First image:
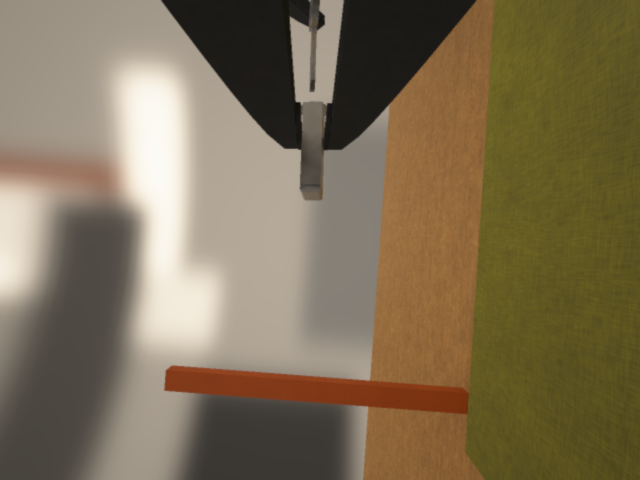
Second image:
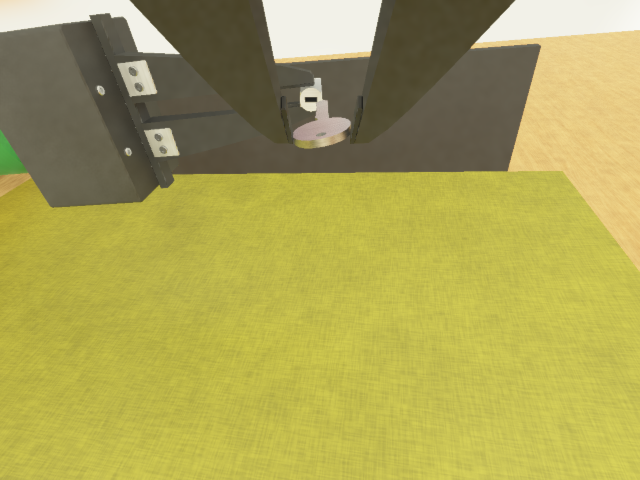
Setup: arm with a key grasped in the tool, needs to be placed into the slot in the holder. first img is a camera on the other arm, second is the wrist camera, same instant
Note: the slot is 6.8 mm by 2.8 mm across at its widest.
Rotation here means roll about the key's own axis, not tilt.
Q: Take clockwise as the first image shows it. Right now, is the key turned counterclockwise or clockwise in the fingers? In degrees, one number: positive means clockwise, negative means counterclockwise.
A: 11
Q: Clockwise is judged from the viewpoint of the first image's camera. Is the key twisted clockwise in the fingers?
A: Yes
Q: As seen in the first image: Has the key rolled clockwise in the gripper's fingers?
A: Yes
